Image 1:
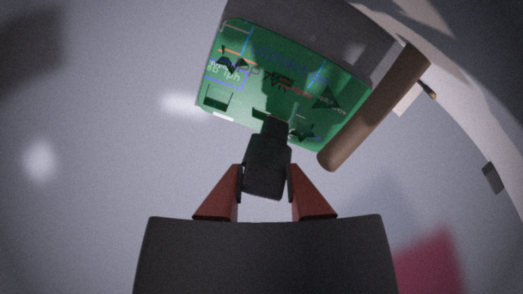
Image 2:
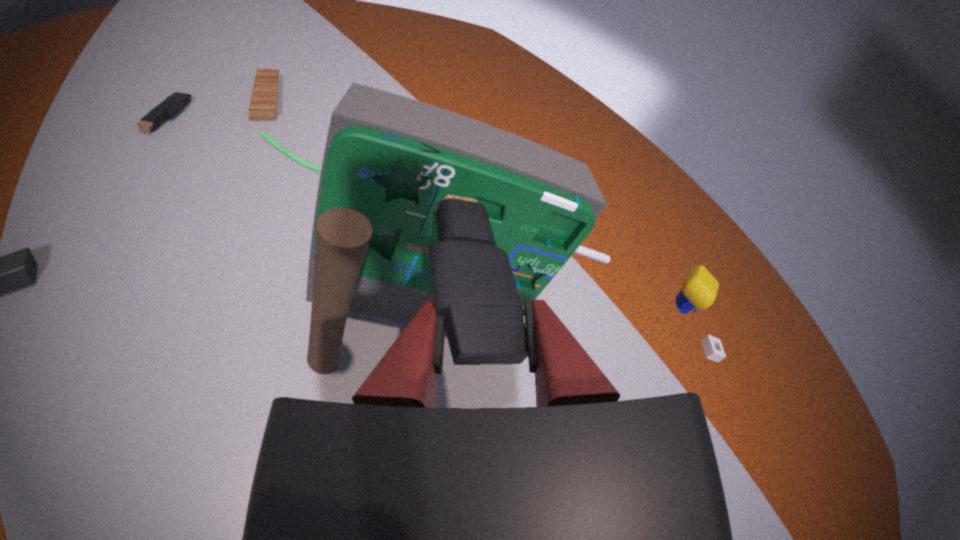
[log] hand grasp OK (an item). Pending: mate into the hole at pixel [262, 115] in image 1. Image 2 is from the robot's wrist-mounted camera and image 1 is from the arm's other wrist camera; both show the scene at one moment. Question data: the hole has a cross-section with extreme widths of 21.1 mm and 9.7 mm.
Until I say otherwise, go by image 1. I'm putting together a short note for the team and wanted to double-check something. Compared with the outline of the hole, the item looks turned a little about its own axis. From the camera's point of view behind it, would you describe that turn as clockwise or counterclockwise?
Counterclockwise
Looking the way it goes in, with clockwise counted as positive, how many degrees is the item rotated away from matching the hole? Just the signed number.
-4
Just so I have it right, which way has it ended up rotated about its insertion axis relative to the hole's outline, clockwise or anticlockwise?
Anticlockwise
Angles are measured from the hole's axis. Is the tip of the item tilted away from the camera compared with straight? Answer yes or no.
yes
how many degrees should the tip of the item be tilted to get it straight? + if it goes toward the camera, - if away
+3°
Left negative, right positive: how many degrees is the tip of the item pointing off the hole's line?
7°
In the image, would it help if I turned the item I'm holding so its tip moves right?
No
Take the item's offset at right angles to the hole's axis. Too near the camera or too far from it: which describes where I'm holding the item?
Too far from it.
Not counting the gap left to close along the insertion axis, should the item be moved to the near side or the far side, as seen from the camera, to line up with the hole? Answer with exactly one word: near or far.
near
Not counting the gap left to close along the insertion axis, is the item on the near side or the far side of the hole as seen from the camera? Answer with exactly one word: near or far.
far
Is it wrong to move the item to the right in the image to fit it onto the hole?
Yes
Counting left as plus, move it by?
12.8 mm
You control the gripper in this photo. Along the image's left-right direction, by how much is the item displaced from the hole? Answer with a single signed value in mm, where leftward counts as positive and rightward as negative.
-12.8 mm
